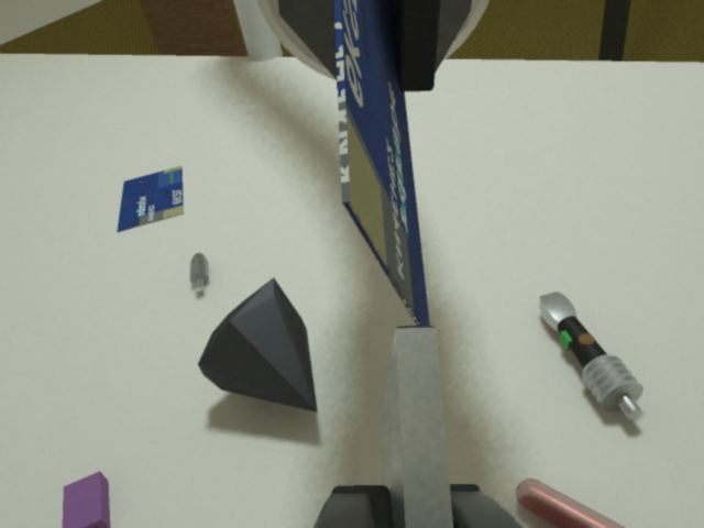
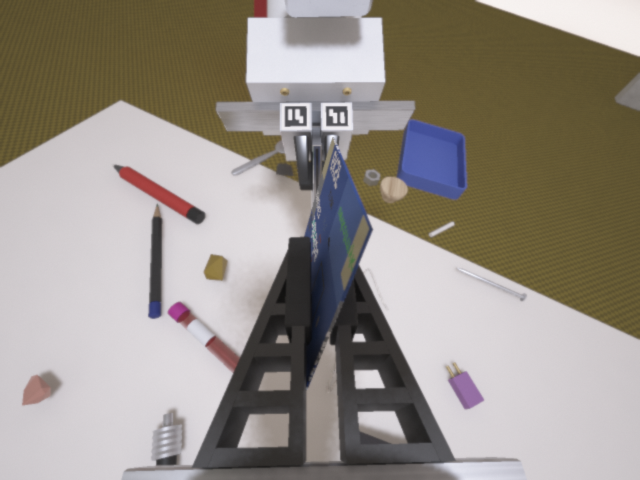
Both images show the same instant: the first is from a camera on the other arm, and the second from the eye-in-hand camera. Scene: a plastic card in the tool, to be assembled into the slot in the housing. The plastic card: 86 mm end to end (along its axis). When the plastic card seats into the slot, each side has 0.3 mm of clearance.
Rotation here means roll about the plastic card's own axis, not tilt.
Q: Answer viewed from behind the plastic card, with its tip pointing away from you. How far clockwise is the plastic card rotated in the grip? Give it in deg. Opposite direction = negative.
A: 15.6

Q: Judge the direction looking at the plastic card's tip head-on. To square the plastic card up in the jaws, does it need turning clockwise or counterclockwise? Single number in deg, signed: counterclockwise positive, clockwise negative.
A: -15.6

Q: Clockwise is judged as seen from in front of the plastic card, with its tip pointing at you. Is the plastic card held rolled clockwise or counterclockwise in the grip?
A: Counterclockwise

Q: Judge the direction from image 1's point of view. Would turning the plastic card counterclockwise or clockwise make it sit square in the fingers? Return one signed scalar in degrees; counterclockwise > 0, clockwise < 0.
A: -15.6
